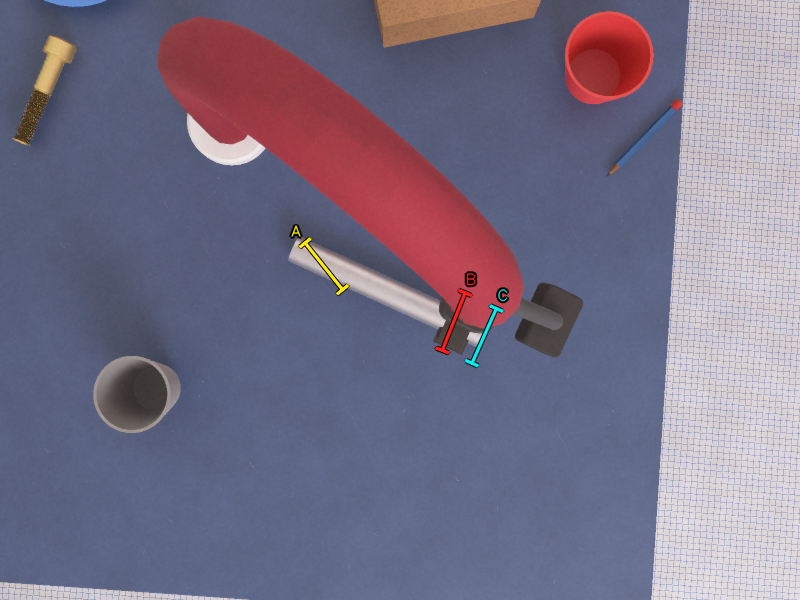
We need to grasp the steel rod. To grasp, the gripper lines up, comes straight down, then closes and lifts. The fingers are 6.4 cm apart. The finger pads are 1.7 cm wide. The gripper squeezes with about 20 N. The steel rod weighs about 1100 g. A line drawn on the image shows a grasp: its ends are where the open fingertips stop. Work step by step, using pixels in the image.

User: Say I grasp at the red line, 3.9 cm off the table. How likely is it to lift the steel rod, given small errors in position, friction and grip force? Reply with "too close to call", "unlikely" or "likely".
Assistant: Open fingertips: (442, 350) and (465, 292)
Way in: clear.
Between the pads: nothing. They close 0.9 cm short of it.
Answer: unlikely
